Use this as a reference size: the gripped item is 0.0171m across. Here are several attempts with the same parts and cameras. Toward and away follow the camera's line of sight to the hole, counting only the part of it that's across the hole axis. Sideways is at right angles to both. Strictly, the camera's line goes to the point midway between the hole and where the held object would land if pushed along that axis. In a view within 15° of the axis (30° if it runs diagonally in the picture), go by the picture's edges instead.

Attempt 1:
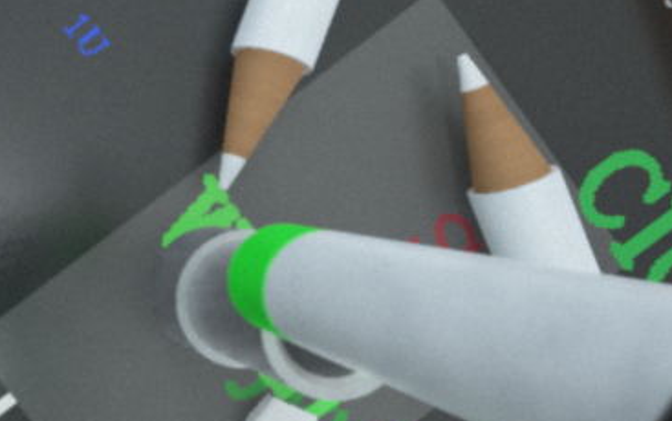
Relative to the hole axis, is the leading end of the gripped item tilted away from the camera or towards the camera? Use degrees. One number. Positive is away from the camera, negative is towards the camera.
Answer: -1

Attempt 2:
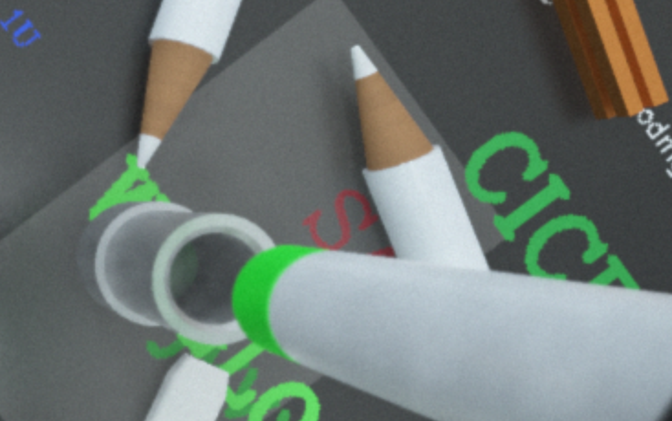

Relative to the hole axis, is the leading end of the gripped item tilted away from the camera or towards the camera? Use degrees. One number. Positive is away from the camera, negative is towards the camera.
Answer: 0

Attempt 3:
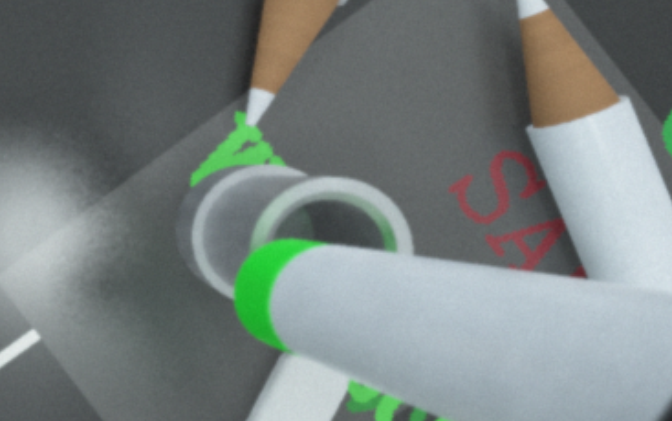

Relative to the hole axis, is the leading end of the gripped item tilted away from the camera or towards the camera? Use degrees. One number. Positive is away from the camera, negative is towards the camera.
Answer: -7

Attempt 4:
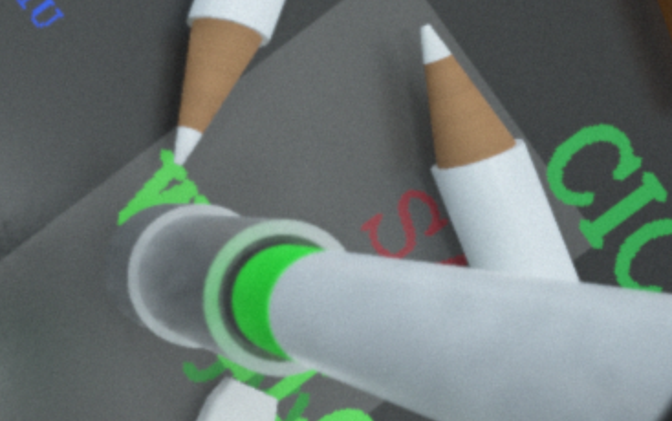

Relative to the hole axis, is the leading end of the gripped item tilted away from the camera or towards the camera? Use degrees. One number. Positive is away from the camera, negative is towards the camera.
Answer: 0

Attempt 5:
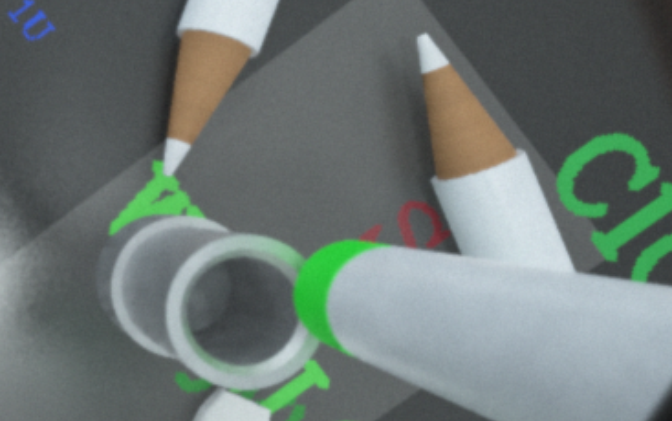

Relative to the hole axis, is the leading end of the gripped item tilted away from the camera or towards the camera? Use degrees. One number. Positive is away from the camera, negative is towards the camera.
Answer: 2

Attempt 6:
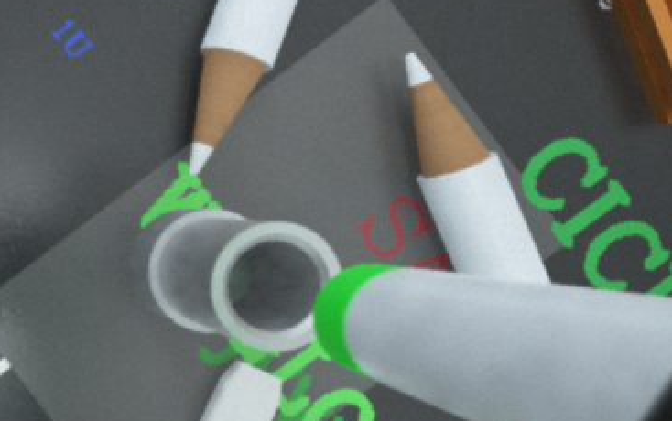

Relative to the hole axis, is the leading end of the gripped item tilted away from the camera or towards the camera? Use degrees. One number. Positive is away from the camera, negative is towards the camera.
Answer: 6

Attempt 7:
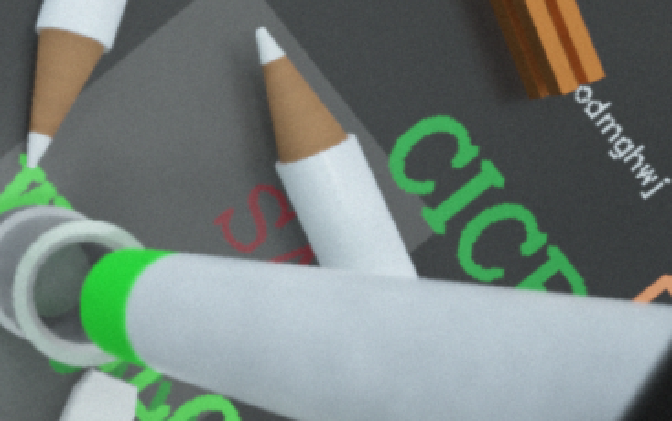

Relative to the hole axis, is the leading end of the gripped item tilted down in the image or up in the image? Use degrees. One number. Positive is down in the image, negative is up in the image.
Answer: 0

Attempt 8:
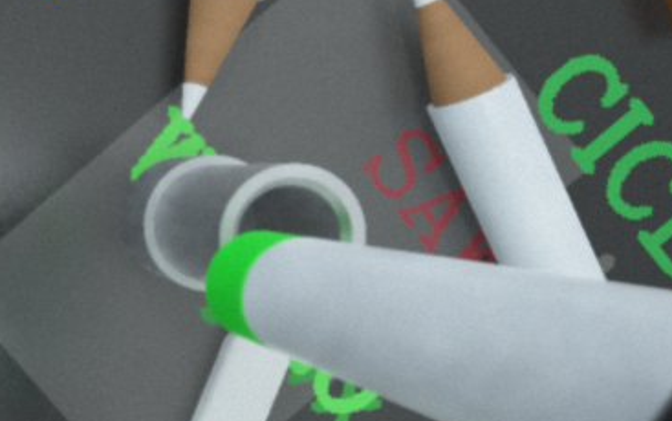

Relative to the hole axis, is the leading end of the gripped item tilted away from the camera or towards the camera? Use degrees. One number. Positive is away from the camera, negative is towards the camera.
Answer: -3
